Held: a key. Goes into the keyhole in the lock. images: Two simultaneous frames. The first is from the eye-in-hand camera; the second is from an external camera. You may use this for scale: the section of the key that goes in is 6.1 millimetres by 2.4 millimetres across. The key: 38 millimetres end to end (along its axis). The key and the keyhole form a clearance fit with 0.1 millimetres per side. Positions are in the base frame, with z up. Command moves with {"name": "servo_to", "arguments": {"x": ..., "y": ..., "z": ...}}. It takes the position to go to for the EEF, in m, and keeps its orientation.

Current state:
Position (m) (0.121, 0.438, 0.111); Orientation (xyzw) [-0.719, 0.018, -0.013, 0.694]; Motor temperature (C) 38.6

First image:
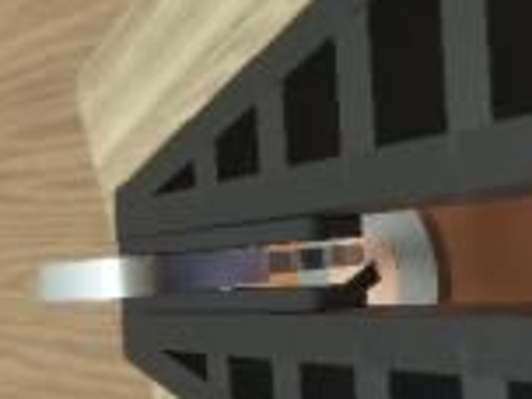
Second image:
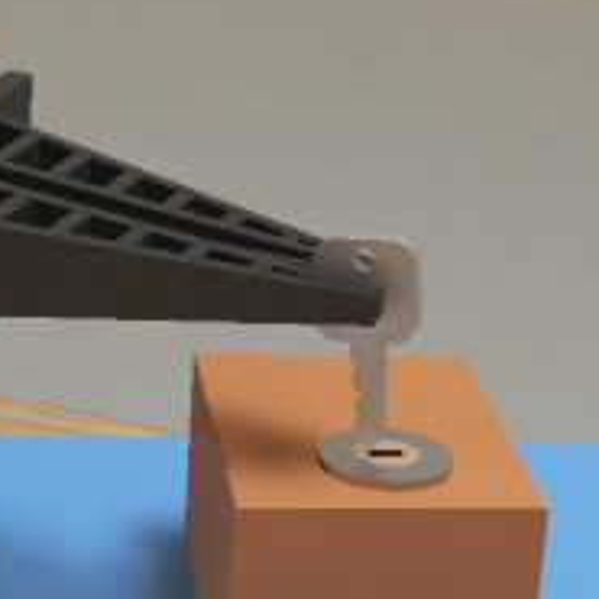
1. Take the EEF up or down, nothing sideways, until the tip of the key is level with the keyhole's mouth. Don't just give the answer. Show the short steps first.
Now at (0.121, 0.438, 0.111)
Move by (0.000, 0.000, -0.002)
x: 0.121 + 0.000 = 0.121
y: 0.438 + 0.000 = 0.438
z: 0.111 - 0.002 = 0.109
Answer: {"name": "servo_to", "arguments": {"x": 0.121, "y": 0.438, "z": 0.109}}
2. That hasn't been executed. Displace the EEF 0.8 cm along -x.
{"name": "servo_to", "arguments": {"x": 0.113, "y": 0.438, "z": 0.111}}
